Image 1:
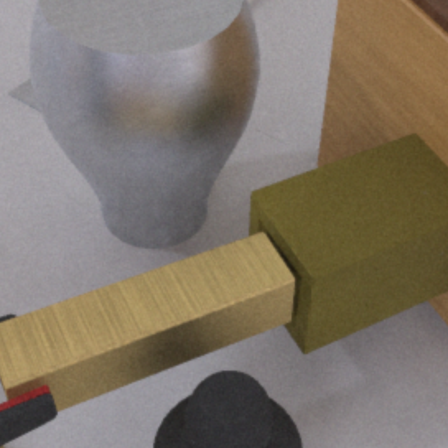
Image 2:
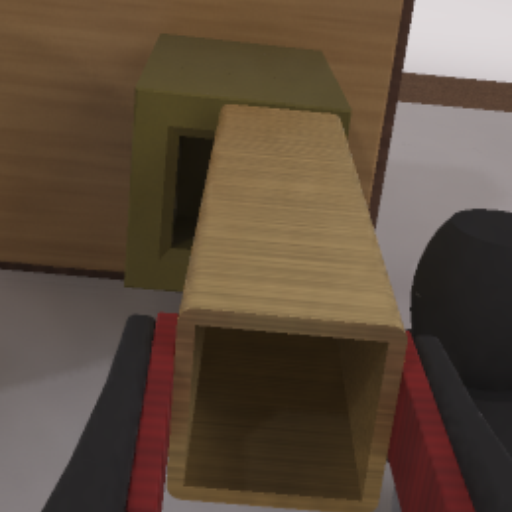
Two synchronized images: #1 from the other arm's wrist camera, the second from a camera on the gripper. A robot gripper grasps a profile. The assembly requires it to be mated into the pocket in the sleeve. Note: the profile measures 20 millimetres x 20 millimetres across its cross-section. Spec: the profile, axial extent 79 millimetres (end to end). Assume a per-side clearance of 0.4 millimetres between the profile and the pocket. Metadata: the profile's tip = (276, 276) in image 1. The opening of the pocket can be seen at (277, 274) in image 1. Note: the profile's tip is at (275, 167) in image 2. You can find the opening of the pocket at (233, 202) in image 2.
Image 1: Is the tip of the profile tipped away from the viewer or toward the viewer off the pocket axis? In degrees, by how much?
Toward, 1.2°
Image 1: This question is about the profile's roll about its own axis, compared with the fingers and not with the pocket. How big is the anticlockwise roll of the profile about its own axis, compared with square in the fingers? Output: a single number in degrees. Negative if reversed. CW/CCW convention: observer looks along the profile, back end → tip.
0.0
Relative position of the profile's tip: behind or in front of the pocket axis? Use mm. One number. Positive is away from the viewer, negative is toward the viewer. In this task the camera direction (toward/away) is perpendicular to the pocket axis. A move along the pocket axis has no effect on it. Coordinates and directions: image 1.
-10
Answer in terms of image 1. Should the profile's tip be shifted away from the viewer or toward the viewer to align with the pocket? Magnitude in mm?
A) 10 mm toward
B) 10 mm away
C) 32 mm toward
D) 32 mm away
B
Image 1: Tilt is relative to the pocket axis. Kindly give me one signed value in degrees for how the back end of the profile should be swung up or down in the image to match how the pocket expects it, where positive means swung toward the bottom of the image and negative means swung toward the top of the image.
+1.6°
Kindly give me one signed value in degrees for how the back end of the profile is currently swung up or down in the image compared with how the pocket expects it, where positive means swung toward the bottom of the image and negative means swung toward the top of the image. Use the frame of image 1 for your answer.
-1.6°
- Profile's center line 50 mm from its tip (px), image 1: (109, 338)
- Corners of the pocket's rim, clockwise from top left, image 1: (261, 227), (297, 277), (292, 320), (258, 272)
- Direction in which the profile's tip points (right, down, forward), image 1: [0.89, -0.30, 0.33]
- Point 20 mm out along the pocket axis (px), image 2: (233, 243)
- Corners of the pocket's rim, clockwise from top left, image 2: (178, 138), (300, 151), (285, 262), (170, 252)
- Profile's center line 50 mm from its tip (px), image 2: (278, 286)
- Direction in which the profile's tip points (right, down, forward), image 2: [0.01, -0.41, 0.91]
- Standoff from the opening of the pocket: 4 mm
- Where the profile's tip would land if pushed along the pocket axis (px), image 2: (274, 160)
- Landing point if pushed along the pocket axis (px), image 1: (289, 271)
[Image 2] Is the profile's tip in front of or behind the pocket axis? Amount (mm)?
In front, 7 mm
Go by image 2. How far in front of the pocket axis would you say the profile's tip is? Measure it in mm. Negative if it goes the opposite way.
7
